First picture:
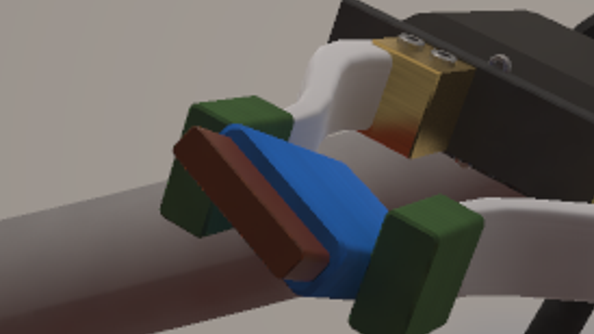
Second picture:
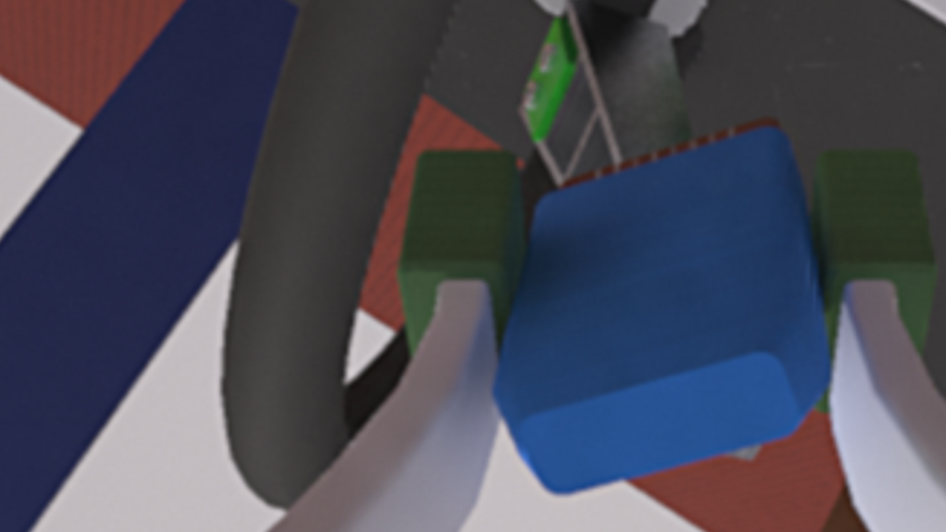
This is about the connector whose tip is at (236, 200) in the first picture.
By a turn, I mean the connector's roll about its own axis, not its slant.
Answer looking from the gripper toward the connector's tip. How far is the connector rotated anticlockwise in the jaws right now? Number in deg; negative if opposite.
19
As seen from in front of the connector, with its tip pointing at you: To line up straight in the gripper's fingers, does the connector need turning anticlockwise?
Yes
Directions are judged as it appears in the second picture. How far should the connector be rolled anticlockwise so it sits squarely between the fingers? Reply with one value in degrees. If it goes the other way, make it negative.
-19
